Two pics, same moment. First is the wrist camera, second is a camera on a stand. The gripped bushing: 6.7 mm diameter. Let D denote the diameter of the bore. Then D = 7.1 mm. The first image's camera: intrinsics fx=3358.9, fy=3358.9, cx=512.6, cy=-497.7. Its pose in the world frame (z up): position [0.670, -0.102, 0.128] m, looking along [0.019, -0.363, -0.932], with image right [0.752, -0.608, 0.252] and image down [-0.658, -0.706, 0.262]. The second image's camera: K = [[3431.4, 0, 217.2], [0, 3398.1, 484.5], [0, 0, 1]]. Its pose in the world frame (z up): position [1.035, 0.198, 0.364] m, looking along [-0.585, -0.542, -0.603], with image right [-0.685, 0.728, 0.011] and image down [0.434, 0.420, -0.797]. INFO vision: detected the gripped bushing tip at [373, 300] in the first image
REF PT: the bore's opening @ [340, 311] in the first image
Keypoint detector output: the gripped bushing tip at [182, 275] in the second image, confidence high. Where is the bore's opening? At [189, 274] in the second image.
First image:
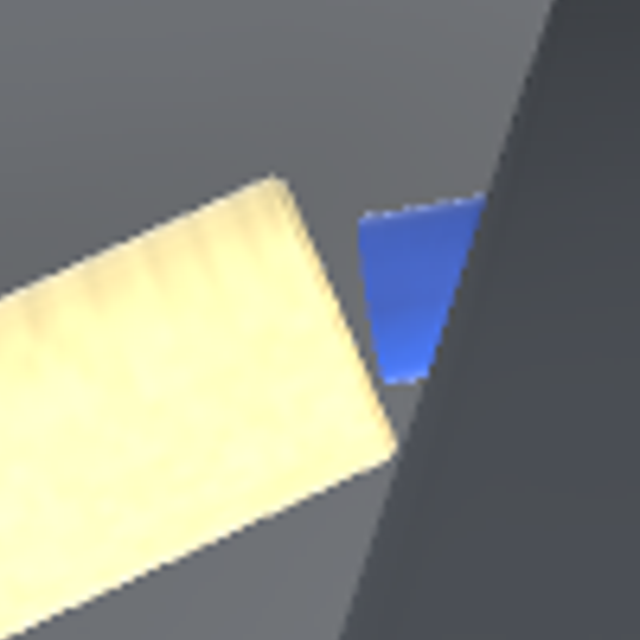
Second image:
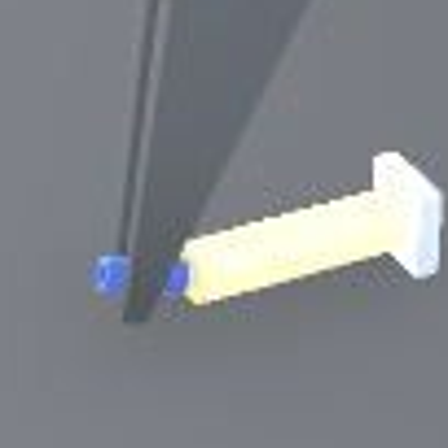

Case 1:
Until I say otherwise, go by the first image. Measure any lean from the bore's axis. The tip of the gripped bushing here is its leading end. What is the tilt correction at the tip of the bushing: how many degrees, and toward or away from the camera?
6° toward the camera
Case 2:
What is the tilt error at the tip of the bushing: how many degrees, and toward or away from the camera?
6° away from the camera
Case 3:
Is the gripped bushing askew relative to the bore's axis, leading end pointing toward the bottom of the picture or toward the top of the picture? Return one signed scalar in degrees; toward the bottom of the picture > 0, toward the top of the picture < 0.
-14
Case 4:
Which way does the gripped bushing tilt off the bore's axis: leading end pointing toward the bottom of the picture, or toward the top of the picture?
Up
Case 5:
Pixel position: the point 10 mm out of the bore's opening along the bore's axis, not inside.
[566, 207]
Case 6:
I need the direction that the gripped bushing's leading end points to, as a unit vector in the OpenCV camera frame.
[-0.98, 0.18, 0.01]
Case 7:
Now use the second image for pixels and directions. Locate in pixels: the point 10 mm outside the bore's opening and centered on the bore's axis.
[141, 287]
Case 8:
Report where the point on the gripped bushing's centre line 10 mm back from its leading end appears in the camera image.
[132, 274]
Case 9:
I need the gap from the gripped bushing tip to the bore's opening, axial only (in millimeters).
1.4
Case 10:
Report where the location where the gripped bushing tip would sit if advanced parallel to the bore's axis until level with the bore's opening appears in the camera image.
[189, 273]
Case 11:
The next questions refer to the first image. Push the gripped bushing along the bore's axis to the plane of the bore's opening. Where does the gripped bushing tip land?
[341, 314]
